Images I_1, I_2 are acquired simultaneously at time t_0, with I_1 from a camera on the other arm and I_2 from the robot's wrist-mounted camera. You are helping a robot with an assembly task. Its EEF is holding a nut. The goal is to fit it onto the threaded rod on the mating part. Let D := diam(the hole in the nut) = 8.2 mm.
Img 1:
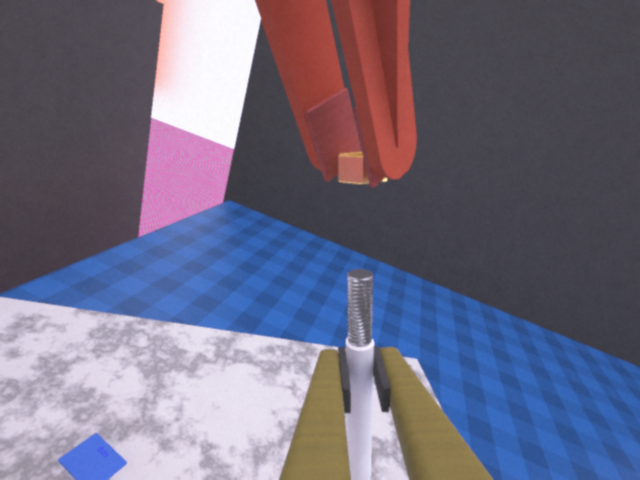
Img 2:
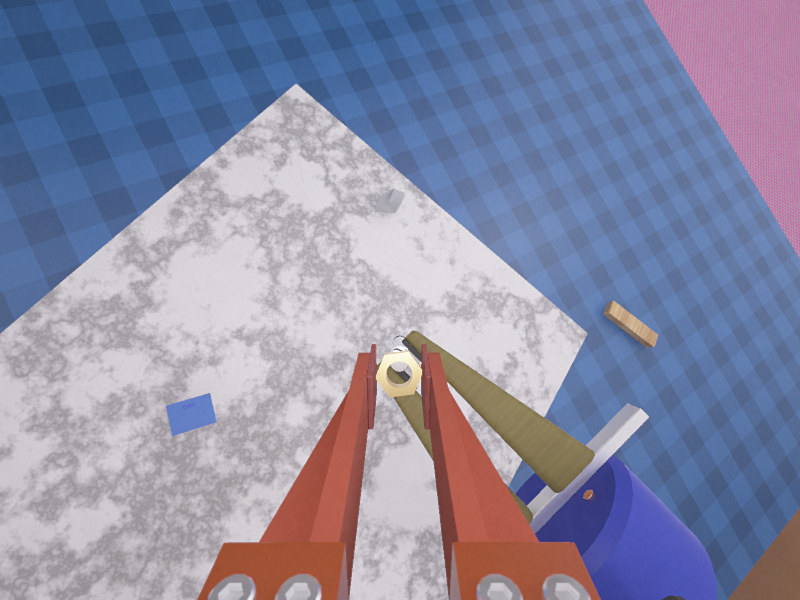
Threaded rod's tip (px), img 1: [360, 273]
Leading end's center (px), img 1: [362, 179]
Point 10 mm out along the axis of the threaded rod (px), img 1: [360, 242]
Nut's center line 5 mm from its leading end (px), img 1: [362, 161]
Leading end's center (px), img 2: [399, 371]
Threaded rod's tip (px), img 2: [399, 362]
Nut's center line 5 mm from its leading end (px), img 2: [399, 373]
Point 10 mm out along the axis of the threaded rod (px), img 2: [399, 365]
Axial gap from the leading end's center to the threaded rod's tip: 2.84 cm
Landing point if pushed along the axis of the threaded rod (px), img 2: [399, 360]
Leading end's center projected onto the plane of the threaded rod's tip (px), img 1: [361, 273]
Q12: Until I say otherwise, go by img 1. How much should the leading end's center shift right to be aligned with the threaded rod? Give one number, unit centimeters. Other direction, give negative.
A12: -0.04
